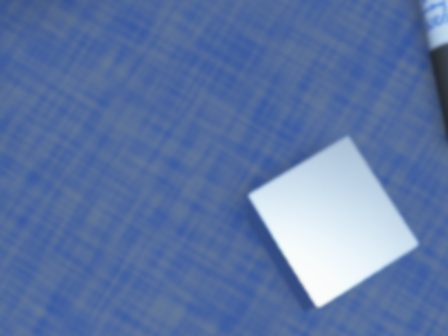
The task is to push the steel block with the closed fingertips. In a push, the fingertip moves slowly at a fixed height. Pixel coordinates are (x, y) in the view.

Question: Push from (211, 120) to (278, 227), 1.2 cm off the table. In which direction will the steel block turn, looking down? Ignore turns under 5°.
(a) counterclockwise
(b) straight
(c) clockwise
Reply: a
